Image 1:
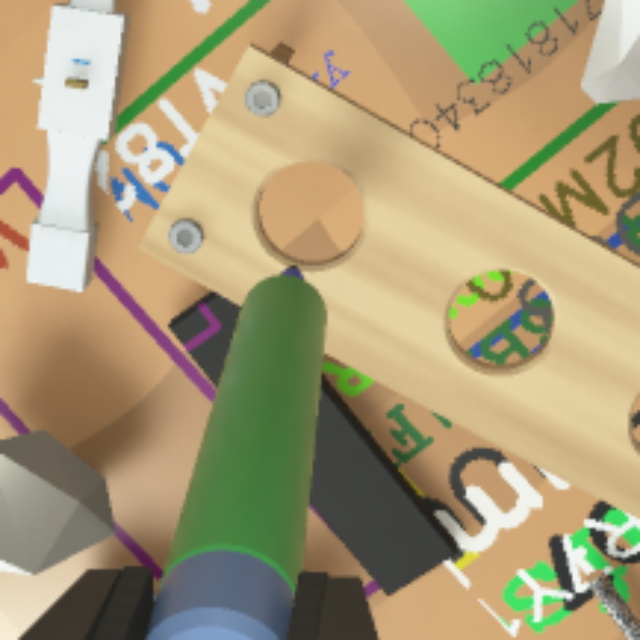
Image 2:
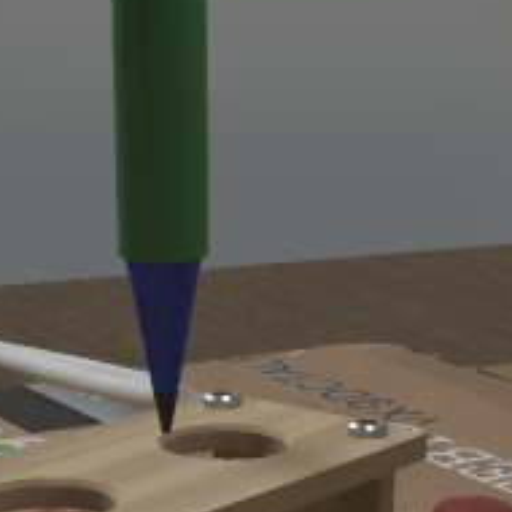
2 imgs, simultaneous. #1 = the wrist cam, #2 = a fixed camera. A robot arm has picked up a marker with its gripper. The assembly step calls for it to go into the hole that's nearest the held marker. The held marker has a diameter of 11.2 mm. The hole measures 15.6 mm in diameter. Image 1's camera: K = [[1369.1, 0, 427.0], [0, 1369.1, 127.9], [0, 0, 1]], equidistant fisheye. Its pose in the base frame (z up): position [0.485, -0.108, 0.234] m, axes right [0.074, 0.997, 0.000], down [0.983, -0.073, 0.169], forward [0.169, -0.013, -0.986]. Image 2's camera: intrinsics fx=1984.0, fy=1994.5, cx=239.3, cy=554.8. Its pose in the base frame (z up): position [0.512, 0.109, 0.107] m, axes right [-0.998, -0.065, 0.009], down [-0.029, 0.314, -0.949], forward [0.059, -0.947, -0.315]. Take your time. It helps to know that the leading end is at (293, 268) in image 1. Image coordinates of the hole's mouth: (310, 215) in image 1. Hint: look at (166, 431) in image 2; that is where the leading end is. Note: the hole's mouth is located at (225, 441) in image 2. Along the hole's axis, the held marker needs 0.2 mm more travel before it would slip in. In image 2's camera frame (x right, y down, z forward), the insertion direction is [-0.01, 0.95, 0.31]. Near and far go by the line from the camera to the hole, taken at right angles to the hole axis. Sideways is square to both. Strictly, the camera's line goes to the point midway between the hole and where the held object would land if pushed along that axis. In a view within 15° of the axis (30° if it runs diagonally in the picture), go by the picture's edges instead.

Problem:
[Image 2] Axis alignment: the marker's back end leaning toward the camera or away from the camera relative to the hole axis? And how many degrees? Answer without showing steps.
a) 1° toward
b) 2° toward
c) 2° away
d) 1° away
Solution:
b
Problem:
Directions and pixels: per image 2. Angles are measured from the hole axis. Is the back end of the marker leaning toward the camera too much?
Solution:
Yes
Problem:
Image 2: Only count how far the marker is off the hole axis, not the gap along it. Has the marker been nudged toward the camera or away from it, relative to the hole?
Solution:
Away from it
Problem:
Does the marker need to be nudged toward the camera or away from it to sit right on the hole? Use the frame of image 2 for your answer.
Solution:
Toward it
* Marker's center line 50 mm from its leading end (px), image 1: (269, 392)
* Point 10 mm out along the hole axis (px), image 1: (304, 232)
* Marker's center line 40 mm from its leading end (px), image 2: (160, 107)
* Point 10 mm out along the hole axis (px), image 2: (226, 361)
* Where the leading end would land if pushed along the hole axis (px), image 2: (166, 433)
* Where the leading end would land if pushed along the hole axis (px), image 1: (293, 268)
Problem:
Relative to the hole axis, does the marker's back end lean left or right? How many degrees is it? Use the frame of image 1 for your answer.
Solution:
Right, 2°
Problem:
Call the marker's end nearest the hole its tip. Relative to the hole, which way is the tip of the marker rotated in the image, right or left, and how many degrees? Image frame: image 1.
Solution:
Left, 2 degrees
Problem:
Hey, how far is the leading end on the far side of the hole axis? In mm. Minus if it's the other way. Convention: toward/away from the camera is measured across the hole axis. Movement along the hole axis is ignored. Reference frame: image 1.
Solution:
8.3
